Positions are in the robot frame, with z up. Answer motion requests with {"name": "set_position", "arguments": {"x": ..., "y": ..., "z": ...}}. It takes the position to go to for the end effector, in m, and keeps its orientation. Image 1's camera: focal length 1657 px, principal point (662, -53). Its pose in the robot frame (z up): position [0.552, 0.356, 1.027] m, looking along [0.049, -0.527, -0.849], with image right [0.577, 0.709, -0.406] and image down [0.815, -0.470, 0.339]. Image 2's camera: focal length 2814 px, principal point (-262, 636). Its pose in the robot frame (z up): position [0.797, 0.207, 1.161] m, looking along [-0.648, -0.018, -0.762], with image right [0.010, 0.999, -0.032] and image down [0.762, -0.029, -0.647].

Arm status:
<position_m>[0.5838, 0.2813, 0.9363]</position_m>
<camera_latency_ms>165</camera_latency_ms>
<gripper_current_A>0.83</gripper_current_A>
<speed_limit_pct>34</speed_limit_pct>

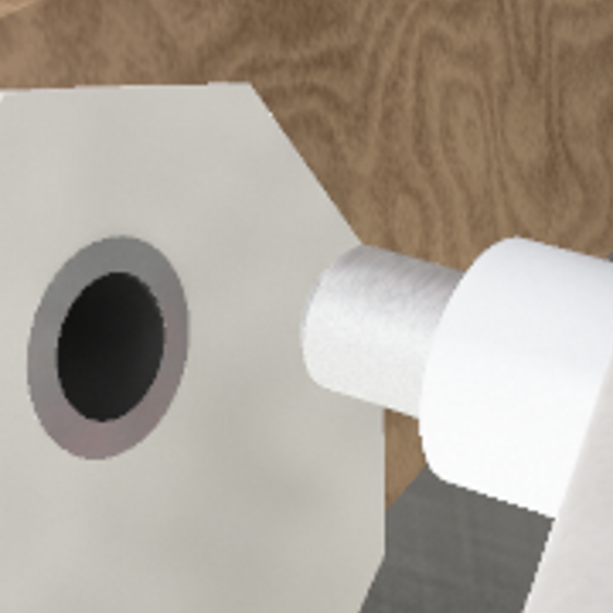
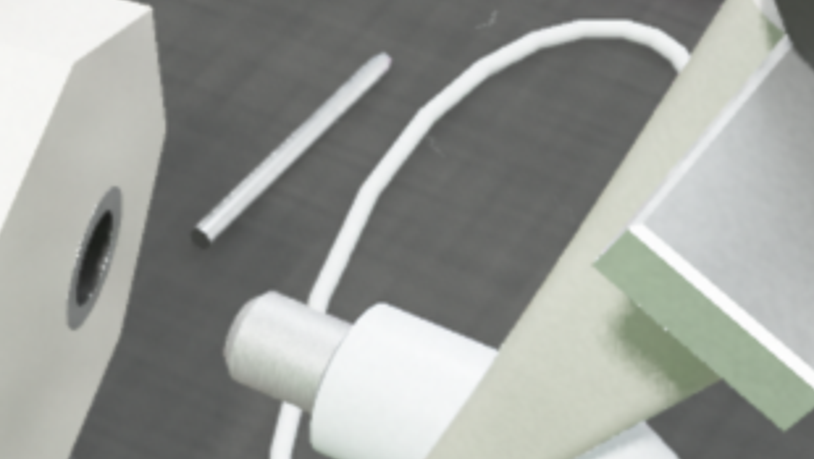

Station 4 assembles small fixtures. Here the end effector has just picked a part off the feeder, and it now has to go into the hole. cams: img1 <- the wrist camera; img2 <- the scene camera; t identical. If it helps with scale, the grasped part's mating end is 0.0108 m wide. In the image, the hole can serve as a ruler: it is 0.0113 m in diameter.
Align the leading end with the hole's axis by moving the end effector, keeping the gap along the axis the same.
{"name": "set_position", "arguments": {"x": 0.5847, "y": 0.2809, "z": 0.9415}}
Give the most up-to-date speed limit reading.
34%
